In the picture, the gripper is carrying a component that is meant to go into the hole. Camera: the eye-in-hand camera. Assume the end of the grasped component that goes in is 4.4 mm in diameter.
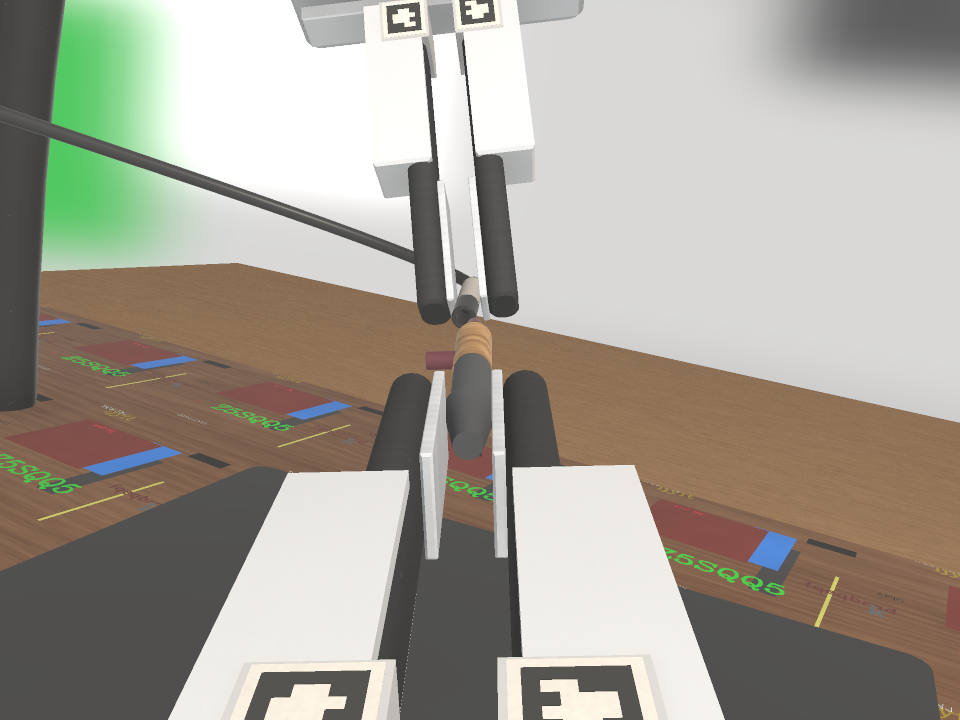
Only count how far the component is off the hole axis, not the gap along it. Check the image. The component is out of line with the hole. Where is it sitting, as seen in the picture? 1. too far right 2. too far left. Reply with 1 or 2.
1
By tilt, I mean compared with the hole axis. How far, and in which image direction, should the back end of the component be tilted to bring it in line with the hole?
3.0° to the left
